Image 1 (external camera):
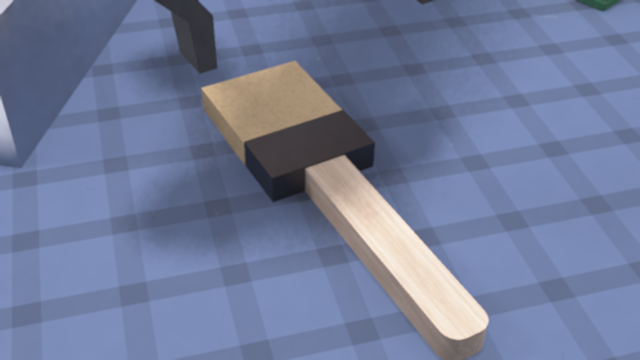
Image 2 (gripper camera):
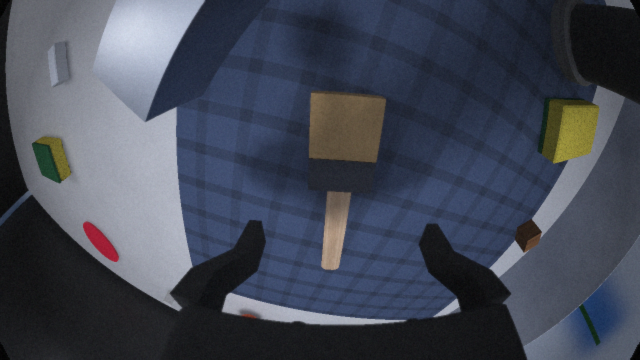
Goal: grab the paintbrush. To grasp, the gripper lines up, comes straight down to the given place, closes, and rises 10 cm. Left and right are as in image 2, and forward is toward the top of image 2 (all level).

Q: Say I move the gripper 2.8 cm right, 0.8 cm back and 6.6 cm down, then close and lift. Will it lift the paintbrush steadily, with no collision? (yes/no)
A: no
